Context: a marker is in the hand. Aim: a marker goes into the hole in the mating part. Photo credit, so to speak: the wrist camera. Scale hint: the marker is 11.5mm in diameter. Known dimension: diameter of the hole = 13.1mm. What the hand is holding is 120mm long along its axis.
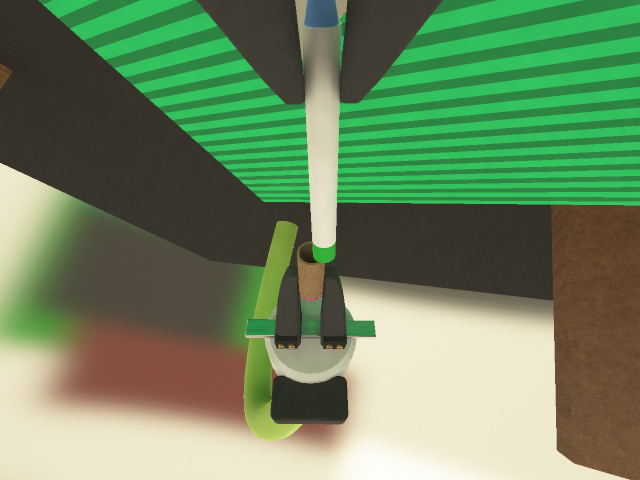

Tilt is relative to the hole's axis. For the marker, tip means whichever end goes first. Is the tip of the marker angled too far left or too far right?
Too far right

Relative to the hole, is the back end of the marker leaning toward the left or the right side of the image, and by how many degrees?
Toward the left side, 3 degrees

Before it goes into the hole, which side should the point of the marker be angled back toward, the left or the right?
It should be angled back toward the left.

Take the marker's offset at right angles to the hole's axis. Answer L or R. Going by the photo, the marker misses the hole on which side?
R

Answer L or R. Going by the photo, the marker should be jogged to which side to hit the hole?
L

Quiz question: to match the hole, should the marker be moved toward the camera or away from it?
Away from it

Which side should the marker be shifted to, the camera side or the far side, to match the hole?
The far side, 6.8 mm.

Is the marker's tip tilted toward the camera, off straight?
Yes.

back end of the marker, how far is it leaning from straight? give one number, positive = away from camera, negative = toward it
+7°

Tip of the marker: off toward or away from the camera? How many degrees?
Toward, 7°
